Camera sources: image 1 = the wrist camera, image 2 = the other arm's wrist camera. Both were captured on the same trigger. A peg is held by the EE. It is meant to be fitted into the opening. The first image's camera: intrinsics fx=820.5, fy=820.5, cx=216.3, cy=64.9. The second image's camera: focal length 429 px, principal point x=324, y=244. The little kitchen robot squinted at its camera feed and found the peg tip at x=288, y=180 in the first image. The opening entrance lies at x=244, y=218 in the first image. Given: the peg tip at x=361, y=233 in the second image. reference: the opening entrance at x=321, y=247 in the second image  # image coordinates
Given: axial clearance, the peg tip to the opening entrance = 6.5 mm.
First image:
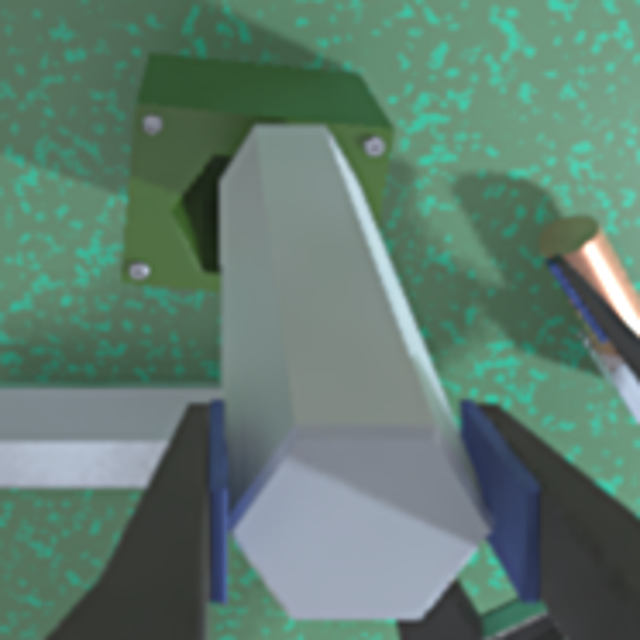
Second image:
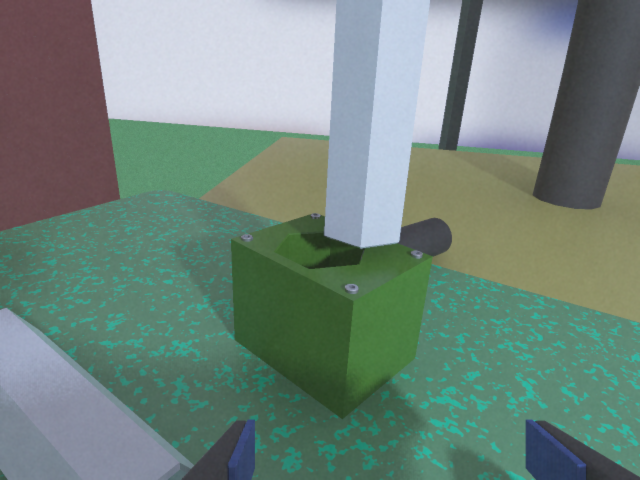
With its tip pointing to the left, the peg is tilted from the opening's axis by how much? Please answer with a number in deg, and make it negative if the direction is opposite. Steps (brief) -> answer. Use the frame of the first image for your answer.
Tip at x=288, y=180
50 mm back along its center line: x=306, y=267
If it were straight, that would be at x=307, y=267
The difference has a component of 1.5 px to the left
At about 4.35 px/mm, that's 1.5 / 4.35 = 0.3 mm
Its tail end leans asin(0.3 / 50) = 0° that way
So: 0
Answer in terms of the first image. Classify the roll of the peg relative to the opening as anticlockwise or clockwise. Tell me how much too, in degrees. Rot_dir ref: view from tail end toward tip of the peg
6° anticlockwise
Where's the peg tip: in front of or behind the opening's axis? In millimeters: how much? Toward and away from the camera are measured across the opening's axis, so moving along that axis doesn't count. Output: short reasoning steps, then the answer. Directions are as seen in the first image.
The first image: tip at x=288, y=180, opening at x=244, y=218
The second image: tip at x=361, y=233, opening at x=321, y=247
Let g be the gap along the axis, d the offset away from the first image's camera, and s the offset to the right in the first image
s ≈ 14.4 mm
In the first image it looks -9.8 mm out along the axis: 0.44 g + 0.9 d - 0.06 s = -9.8
In the second image it looks 8.2 mm out along the axis: 0.91 g - 0.37 d - 0.19 s = 8.2
Solving: g = 6.7 mm, d = -13.2 mm
So: 13.2 mm in front
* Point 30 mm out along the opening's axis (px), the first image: x=249, y=268
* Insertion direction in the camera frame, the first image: [-0.01, -0.27, 0.96]
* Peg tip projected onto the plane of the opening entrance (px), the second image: x=360, y=245
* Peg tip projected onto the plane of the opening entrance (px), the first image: x=286, y=171
